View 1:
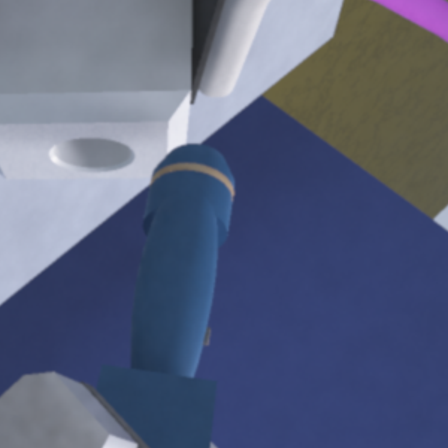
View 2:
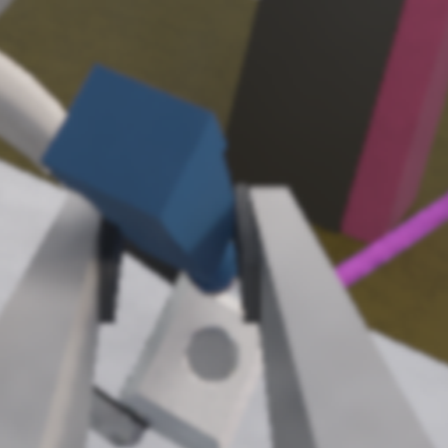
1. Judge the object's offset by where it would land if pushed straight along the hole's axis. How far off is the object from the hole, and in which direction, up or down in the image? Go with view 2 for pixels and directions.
13 mm up

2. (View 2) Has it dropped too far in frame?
No

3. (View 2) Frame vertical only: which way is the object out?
Toward the top

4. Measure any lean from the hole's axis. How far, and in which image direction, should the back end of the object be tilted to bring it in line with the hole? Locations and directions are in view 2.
18° to the right

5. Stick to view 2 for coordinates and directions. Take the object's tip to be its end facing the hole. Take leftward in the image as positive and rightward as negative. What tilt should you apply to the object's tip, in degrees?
18°

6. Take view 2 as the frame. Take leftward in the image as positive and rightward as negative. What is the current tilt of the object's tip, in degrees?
-18°
